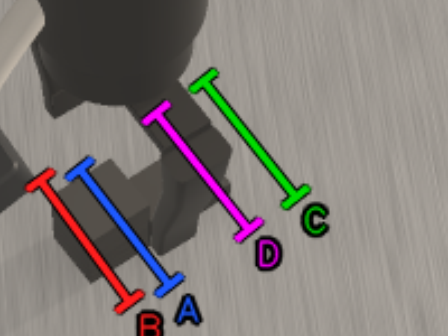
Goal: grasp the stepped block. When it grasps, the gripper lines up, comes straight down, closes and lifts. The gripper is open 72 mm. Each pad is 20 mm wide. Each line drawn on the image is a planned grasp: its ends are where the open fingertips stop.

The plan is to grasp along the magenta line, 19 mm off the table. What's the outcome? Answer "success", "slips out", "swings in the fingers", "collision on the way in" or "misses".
misses
